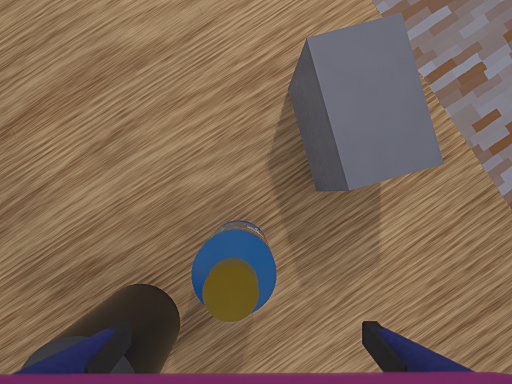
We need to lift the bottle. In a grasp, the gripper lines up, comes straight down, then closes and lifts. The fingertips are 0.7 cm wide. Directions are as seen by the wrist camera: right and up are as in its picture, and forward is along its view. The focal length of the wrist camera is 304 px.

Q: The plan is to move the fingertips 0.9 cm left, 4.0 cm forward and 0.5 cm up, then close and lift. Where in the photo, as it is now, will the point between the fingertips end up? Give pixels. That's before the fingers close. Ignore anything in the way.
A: (232, 286)

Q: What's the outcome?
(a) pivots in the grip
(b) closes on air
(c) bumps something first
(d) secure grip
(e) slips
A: d
